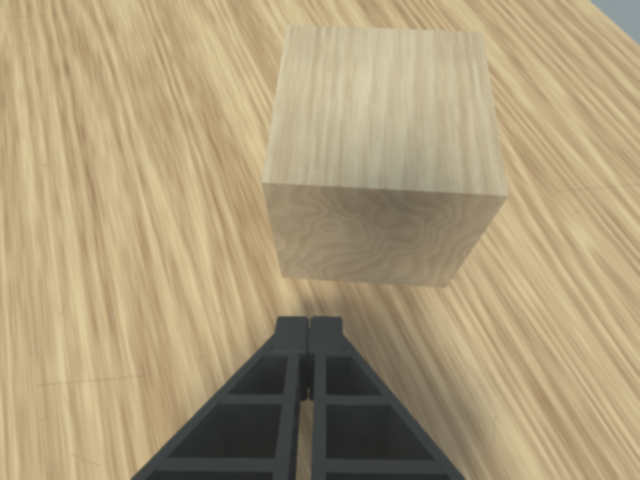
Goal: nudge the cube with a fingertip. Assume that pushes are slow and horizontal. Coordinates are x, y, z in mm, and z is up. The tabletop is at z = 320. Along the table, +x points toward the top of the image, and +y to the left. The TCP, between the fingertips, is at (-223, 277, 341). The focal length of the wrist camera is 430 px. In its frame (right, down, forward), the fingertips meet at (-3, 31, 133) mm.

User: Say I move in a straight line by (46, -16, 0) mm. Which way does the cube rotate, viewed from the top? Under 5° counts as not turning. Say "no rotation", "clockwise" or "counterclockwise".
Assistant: no rotation

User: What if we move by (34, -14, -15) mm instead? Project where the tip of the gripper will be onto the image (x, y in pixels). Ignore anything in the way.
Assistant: (349, 259)
